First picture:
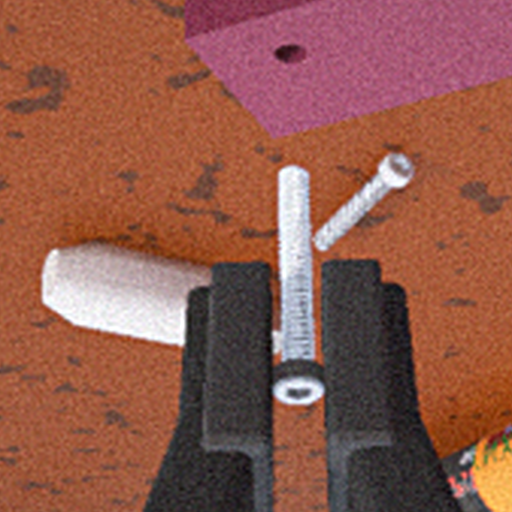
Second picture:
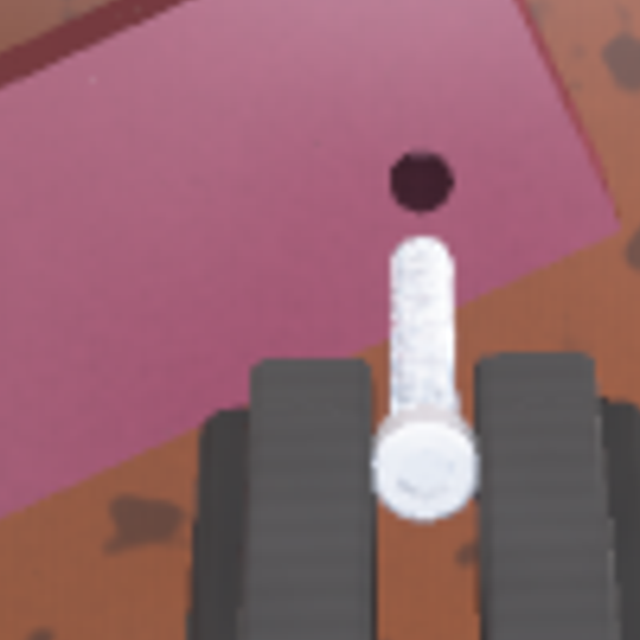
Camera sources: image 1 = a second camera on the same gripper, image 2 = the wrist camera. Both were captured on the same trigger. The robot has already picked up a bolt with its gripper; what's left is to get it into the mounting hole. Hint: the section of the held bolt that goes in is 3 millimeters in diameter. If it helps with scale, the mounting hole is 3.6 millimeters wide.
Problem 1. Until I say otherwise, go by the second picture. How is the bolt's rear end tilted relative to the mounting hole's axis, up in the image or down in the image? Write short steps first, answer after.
Leading end at [421, 262]
20 mm back along its center line: [424, 422]
If it were straight, that would be at [422, 362]
The difference has a component of 60.8 px down in the image
At about 21.72 px/mm, that's 60.8 / 21.72 = 2.8 mm
Its rear end leans asin(2.8 / 20) = 8° that way, so its leading end points up in the image
=> Down

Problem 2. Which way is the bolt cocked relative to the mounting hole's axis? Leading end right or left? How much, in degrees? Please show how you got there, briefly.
Leading end at [421, 262]
20 mm back along its center line: [424, 422]
If it were straight, that would be at [422, 362]
The difference has a component of 2.0 px right
At about 22.44 px/mm, that's 2.0 / 22.44 = 0.1 mm
Its rear end leans asin(0.1 / 20) = 0° that way
=> 0°
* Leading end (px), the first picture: [294, 174]
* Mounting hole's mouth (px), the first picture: [290, 53]
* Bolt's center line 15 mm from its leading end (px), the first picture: [296, 296]
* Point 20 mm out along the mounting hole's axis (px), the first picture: [294, 215]
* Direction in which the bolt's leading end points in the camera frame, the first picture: [-0.04, -0.77, 0.64]
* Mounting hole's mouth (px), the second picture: [421, 181]
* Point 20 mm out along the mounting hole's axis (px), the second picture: [422, 261]
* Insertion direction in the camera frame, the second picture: [-0.03, -0.18, 0.98]
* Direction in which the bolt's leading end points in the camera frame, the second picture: [-0.04, -0.32, 0.95]
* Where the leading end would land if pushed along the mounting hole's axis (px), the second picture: [420, 199]
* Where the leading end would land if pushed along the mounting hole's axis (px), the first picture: [291, 48]

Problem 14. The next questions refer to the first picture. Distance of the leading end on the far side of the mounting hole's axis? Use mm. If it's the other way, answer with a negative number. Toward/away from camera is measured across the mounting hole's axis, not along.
-1.0

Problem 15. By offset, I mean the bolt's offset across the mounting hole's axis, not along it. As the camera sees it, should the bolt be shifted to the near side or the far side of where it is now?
the far side

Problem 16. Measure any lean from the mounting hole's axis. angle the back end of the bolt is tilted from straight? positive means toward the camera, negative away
+8°

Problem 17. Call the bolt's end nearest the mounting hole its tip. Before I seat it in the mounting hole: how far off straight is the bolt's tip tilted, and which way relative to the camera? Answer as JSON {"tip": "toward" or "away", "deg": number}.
{"tip": "away", "deg": 8}
